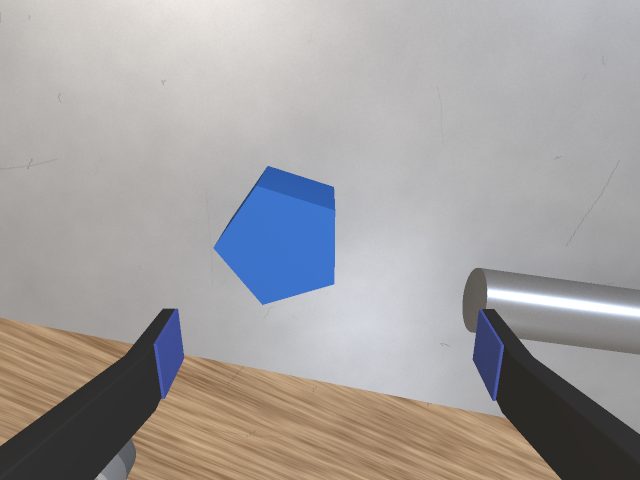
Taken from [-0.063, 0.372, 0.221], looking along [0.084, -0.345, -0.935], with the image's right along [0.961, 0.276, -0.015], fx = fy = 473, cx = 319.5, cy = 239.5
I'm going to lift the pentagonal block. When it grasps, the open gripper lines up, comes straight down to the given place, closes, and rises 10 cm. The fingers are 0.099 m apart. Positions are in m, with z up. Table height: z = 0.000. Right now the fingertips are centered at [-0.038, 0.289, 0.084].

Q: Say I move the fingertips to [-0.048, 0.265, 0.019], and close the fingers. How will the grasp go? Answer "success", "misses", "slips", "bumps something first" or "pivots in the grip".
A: slips
